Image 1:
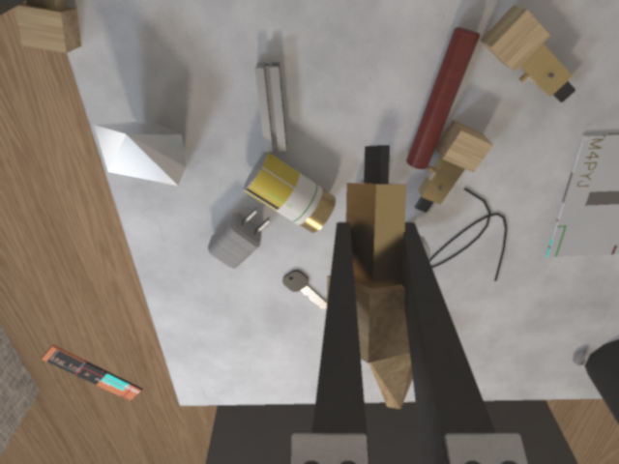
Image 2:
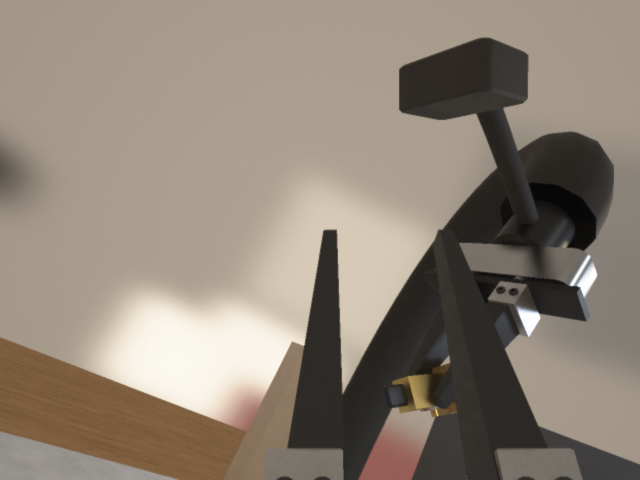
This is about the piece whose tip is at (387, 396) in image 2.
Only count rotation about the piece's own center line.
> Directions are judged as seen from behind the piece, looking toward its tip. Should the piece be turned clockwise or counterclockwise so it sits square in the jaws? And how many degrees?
28° counterclockwise
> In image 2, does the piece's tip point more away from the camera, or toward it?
Toward
